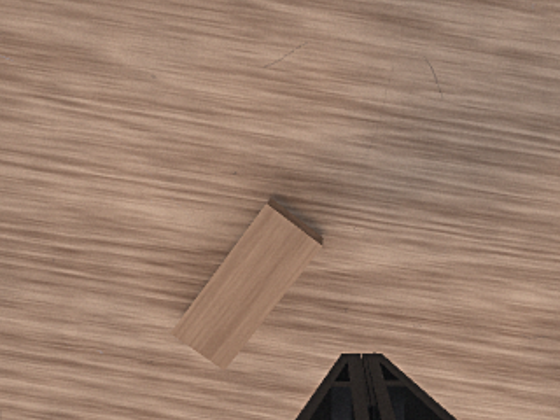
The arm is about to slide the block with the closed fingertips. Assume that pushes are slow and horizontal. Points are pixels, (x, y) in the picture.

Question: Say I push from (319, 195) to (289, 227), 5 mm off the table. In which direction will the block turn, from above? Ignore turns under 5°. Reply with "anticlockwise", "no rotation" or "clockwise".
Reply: no rotation
